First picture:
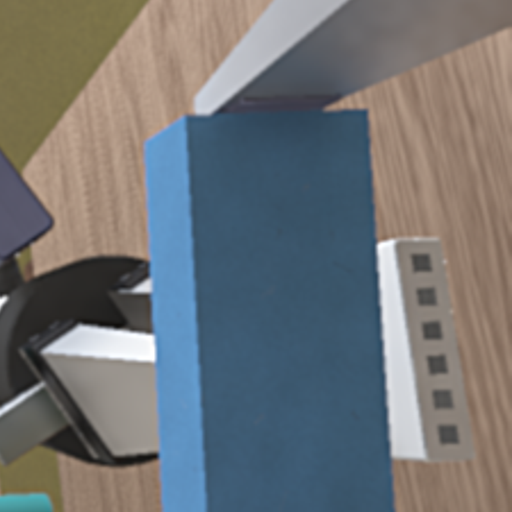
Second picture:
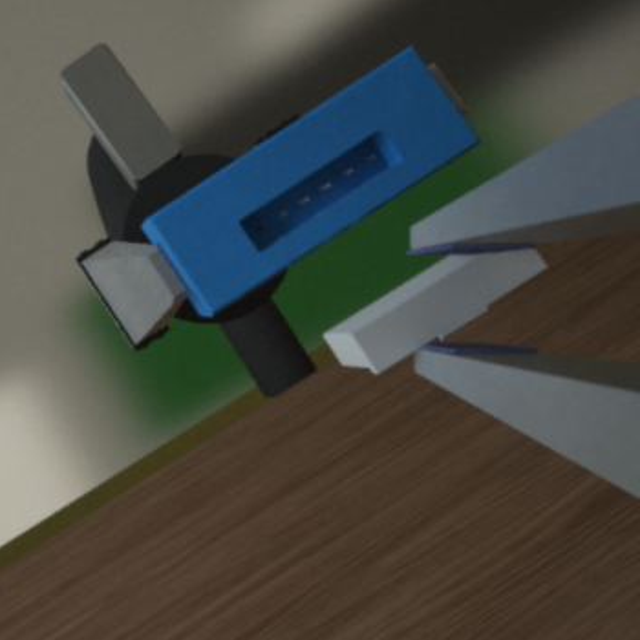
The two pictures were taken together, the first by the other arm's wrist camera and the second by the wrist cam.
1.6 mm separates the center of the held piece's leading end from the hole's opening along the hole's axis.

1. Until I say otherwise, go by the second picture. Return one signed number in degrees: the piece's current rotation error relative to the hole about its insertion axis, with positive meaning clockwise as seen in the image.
2

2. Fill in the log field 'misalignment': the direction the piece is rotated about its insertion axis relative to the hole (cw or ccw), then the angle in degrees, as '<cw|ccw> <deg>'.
cw 2

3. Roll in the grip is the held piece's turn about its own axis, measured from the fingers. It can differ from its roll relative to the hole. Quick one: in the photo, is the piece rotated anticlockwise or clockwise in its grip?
It's rotated anticlockwise in its grip.

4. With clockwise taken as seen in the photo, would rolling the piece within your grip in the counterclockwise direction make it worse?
Yes

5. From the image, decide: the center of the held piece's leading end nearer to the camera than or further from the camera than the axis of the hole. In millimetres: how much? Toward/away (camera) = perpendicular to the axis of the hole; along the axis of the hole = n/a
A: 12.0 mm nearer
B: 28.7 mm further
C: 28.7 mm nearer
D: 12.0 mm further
D

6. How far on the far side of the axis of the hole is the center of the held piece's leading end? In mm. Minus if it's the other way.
12.0

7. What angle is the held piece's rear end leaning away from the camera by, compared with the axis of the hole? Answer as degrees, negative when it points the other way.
3
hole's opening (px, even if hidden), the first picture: (251,350)
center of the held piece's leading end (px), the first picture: (434,347)
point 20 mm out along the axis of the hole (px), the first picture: (194,351)
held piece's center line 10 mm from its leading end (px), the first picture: (390,352)
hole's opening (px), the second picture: (320,191)
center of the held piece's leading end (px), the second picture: (404,305)
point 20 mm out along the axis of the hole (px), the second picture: (357,173)
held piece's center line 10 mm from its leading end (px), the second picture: (430,302)
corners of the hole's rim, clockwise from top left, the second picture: (237,221), (381,127), (404,159), (259,253)
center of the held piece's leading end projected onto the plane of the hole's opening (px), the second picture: (401,305)
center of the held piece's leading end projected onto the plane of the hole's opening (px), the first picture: (442,347)

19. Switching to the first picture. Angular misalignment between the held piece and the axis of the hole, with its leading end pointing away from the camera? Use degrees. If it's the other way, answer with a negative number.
2

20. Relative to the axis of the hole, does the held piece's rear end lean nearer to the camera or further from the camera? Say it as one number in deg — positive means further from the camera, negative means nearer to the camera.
-2
